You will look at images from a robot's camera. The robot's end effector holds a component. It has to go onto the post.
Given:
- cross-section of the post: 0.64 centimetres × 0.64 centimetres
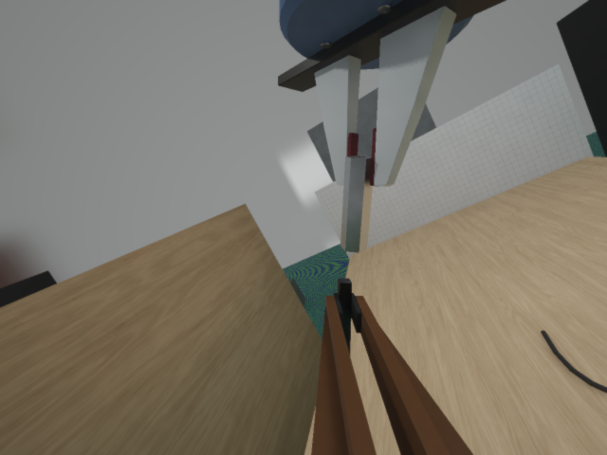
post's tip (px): (344, 279)
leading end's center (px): (353, 248)
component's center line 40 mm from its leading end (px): (359, 167)
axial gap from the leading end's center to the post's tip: 17.1 mm
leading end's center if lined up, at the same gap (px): (345, 247)
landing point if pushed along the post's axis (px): (352, 280)
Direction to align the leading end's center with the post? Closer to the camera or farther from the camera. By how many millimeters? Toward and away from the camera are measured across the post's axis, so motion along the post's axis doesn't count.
farther, 0.5 mm
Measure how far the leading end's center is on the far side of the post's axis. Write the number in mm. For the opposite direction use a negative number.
-0.5
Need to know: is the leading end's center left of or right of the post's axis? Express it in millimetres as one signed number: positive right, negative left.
+4.0
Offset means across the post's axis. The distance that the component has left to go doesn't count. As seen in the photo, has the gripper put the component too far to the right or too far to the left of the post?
It has put it too far to the right.
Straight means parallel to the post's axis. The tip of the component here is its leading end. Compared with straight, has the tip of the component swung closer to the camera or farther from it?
farther
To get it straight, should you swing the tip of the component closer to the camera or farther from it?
closer
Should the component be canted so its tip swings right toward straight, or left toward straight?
Right
